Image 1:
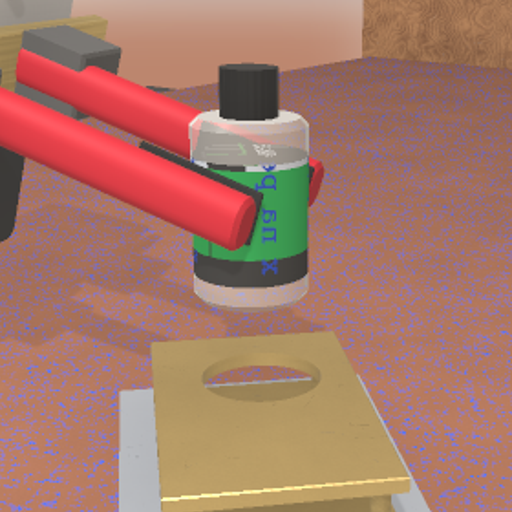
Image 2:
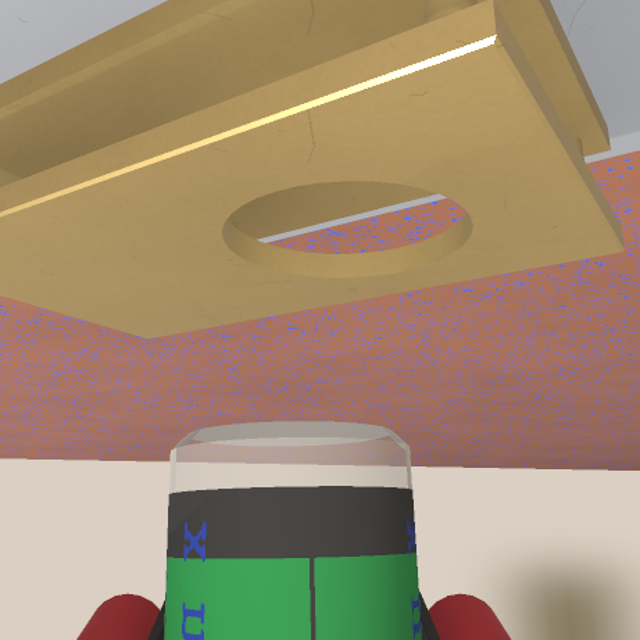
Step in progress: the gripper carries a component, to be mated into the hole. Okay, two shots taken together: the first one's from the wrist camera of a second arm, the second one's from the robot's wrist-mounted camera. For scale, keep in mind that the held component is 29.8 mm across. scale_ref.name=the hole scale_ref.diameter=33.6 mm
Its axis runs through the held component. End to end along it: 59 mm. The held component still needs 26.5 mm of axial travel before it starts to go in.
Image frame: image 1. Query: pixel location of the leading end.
[251, 296]
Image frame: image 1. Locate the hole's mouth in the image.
[261, 376]
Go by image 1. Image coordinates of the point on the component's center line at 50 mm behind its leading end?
[249, 105]
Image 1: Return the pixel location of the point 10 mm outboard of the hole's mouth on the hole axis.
[261, 343]
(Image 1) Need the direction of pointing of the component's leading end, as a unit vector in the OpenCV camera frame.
[-0.01, 0.94, 0.35]
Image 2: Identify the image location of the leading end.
[290, 435]
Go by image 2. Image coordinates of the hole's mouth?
[346, 237]
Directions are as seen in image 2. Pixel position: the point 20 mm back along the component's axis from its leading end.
[292, 605]
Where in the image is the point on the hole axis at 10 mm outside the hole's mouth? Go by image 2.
[347, 307]
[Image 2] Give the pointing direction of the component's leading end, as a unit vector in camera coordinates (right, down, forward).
[-0.02, -0.96, 0.29]
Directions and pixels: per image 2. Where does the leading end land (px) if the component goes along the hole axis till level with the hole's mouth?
[290, 240]
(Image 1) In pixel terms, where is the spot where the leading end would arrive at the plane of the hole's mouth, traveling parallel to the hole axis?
[253, 387]
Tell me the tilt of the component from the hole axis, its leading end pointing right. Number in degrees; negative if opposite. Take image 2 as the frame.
-1
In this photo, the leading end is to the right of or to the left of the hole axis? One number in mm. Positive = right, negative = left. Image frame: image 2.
-7.6
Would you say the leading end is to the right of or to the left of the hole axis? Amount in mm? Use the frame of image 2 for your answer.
Left, 7.6 mm
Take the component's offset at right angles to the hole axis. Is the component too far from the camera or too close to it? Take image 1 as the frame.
Too close to the camera, by 7.2 mm.
